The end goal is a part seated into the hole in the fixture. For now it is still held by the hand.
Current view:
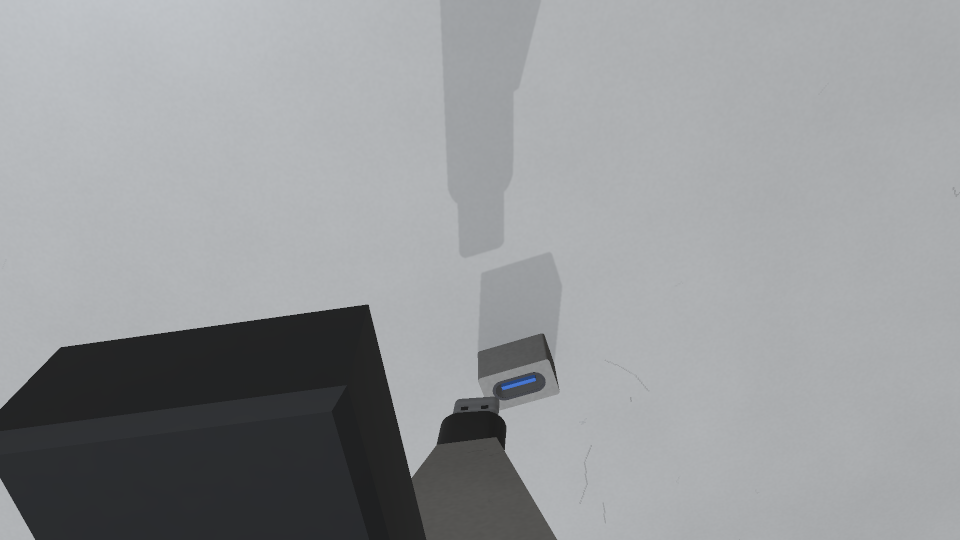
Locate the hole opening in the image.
(519,386)
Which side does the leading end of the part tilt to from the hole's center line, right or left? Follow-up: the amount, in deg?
Right, 6°
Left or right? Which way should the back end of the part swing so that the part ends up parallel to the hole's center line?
Right
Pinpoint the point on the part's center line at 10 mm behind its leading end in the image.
(472,437)
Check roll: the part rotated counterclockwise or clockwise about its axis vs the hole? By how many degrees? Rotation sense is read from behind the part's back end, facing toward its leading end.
Clockwise, 10°
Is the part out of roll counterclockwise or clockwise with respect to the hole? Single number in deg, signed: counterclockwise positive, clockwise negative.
-10
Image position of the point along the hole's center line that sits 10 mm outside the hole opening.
(522,418)
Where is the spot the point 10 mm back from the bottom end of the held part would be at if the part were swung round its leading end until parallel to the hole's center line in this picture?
(477,436)
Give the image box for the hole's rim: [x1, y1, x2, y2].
[495, 375, 542, 397]
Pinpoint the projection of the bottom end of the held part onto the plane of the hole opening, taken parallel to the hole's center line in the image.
(477,389)
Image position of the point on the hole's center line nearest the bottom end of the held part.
(520,399)
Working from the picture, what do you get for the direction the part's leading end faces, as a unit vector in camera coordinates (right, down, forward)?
[0.10, -0.43, 0.90]
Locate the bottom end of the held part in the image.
(477,402)
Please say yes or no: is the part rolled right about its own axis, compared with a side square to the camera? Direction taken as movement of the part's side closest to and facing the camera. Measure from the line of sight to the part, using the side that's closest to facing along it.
No
